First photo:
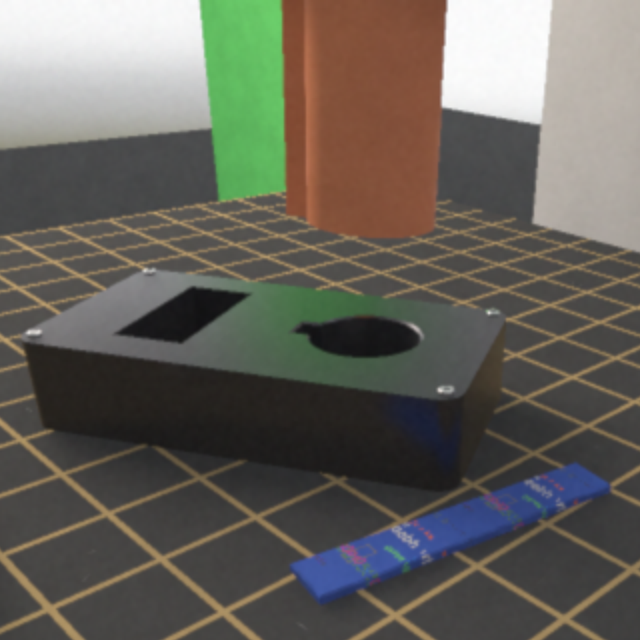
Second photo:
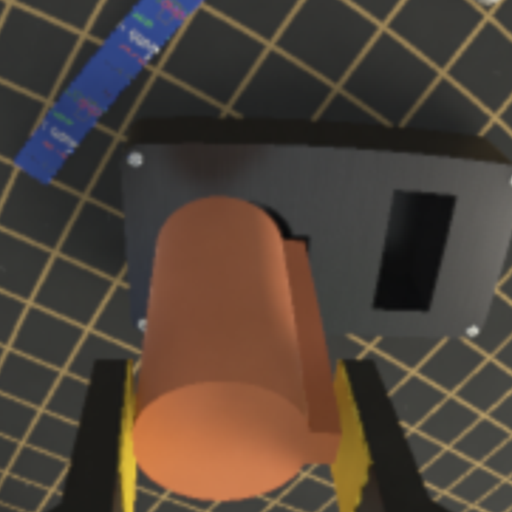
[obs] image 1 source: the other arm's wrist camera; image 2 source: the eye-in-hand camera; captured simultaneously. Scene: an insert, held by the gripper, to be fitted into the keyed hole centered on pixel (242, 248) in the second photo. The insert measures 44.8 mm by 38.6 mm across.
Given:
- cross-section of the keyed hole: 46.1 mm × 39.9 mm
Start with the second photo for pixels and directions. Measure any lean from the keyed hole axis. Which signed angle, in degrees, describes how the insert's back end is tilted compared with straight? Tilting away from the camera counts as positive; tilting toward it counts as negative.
+2°
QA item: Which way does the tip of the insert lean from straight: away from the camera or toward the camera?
The tip leans 2° toward the camera.
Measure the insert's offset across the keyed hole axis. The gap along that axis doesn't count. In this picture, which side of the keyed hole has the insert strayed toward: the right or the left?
It has strayed toward the left.
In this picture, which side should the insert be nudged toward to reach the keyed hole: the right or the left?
It should be nudged toward the right.
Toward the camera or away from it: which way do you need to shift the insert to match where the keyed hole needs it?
Away
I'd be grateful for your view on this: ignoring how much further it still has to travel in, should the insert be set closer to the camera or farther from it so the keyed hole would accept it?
farther
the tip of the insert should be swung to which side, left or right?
left
